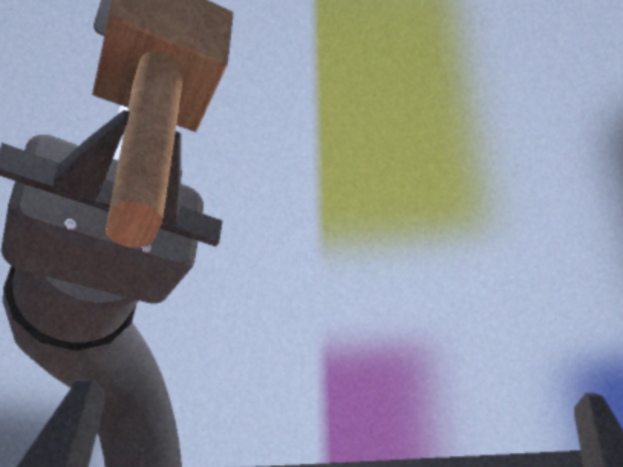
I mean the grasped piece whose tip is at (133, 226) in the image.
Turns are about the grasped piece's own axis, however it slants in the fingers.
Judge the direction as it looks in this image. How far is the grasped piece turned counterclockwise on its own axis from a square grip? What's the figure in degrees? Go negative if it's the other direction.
2.8
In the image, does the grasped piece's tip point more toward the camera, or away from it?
Toward
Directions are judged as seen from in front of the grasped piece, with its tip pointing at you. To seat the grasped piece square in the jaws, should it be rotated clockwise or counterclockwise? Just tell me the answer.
Clockwise
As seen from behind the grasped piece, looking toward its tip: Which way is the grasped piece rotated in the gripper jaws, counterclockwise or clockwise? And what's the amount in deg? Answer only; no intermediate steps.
Clockwise, 2.8°
